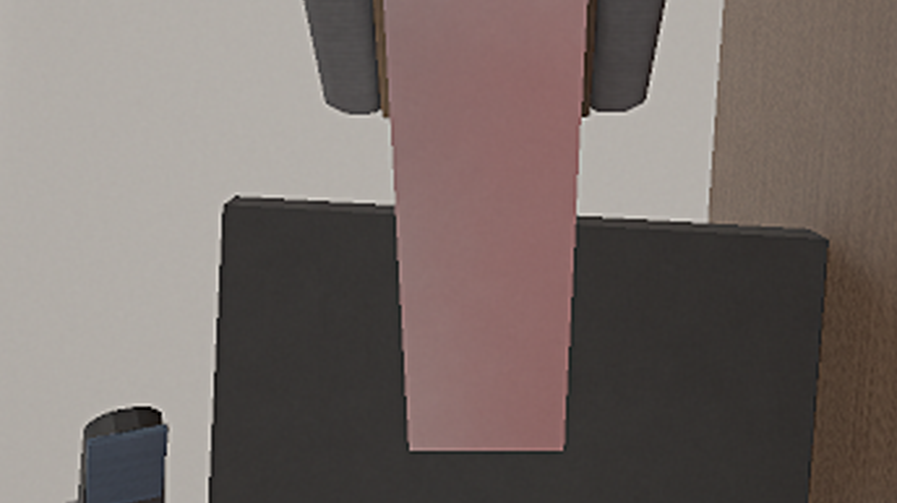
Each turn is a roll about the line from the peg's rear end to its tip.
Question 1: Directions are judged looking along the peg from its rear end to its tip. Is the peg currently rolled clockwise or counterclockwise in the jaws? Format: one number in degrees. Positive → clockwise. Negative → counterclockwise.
0

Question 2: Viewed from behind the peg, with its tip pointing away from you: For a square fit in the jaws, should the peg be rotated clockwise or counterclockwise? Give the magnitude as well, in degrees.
0°

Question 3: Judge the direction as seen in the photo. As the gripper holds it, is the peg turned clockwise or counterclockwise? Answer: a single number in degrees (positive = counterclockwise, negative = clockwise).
0
